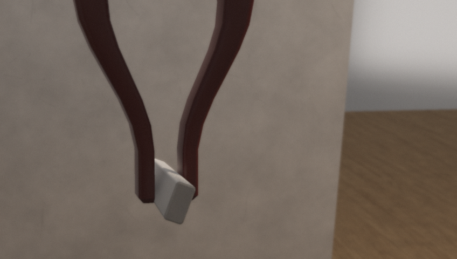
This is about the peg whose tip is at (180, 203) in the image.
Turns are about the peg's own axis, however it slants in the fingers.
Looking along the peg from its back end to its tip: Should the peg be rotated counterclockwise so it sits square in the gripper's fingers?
no

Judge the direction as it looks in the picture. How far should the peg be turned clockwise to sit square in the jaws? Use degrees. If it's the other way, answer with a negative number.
-22
